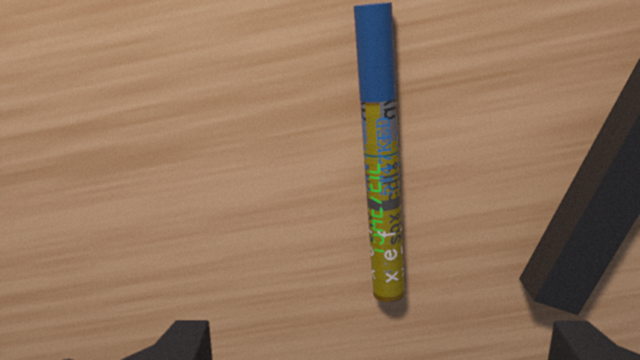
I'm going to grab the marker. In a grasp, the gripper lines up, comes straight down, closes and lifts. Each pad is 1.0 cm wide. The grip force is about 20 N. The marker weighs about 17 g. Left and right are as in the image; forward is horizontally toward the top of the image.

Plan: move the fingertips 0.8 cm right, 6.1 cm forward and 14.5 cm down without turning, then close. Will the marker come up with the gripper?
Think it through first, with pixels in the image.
Open fingertips: (292, 2) and (455, 1)
Their height above the table: 0.8 cm
Way in: clear.
The fingers overlap it by 0.8 cm from their tips.
Width at the pads: 1.6 cm
Once gripped, the pads press on it about 5° from head-on.
Weight: about 17 g
Center of mass: (381, 161), 6.9 cm horizontally from the middle of where it's gripped
The pads can hold that.
Answer: Yes.
